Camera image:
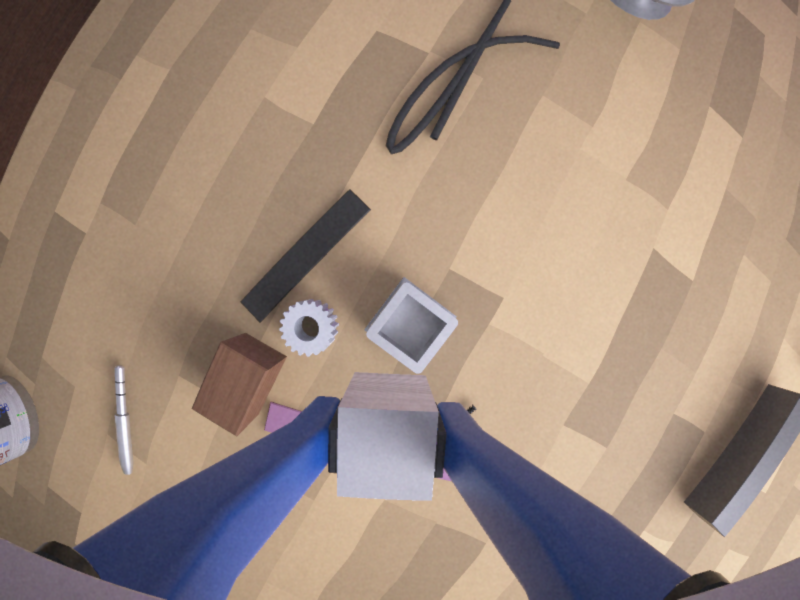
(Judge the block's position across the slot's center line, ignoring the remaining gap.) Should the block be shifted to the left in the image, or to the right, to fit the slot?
It should be shifted to the right.
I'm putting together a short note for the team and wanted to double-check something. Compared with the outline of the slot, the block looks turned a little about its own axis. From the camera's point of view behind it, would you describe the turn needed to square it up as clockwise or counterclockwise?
Clockwise
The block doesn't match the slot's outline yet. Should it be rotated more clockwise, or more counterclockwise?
It should be rotated more clockwise.
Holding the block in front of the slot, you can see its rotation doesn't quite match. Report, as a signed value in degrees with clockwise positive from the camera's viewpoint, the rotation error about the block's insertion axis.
-34 degrees
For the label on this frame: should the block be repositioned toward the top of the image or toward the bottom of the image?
Top
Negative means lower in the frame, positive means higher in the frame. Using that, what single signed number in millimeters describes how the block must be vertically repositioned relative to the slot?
+13.1 mm
